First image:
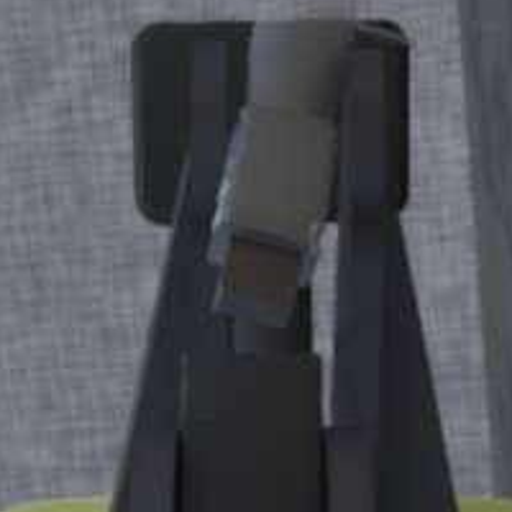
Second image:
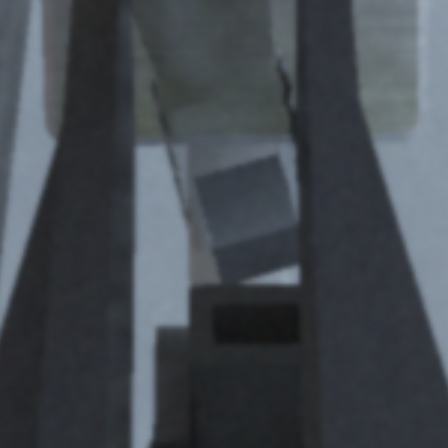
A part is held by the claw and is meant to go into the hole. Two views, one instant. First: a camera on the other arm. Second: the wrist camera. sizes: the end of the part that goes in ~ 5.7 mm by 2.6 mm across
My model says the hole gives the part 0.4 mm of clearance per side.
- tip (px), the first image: (253, 309)
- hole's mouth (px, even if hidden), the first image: (252, 385)
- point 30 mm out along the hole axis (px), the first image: (254, 118)
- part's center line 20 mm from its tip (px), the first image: (286, 129)
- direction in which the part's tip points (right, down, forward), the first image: [-0.14, 0.78, -0.61]
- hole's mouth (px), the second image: (258, 323)
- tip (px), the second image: (259, 261)
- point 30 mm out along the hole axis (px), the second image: (259, 50)
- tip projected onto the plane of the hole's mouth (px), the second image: (258, 327)
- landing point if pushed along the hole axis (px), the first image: (252, 388)

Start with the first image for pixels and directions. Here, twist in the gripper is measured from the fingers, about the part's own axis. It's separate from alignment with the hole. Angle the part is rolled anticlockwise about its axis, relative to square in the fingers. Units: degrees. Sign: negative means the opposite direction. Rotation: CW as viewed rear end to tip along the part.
14

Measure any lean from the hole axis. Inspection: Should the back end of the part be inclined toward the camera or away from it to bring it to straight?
The back end should be inclined 3° away from the camera.

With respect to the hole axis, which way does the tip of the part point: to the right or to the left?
left

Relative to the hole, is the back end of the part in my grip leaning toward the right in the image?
Yes

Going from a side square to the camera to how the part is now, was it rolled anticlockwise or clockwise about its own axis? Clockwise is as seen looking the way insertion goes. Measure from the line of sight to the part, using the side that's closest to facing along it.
anticlockwise

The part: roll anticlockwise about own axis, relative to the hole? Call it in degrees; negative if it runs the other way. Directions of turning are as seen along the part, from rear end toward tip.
14
